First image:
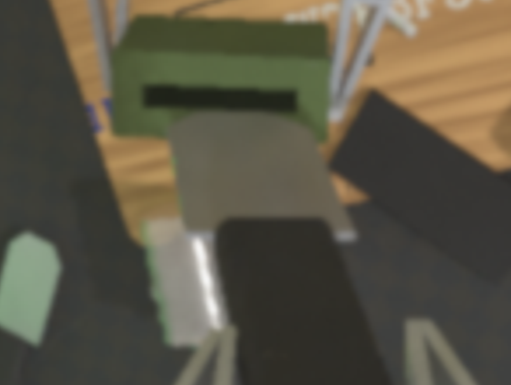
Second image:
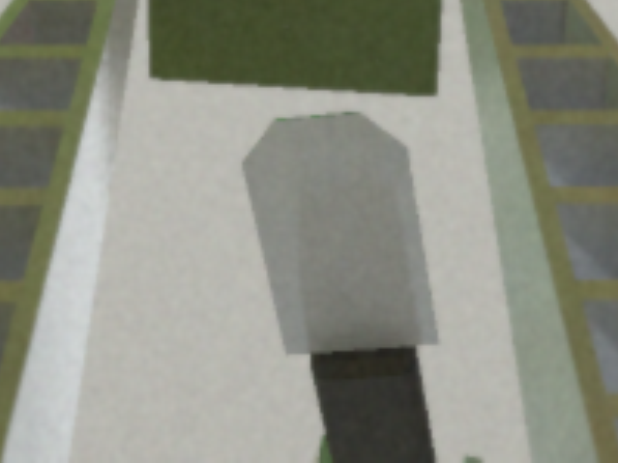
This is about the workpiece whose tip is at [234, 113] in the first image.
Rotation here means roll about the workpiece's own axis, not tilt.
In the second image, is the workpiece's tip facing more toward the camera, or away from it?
toward
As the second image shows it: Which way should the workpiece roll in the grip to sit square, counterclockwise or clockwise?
clockwise
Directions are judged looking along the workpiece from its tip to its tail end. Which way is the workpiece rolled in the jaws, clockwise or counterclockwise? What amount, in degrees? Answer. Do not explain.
counterclockwise, 6 deg
